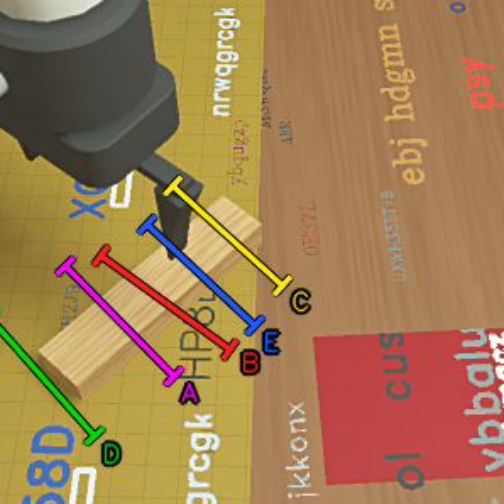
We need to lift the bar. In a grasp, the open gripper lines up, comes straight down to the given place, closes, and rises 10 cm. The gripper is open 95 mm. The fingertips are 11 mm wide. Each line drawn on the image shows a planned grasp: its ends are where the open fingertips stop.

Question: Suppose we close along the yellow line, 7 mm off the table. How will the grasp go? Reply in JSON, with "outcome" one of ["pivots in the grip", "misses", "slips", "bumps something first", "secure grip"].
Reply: {"outcome": "secure grip"}
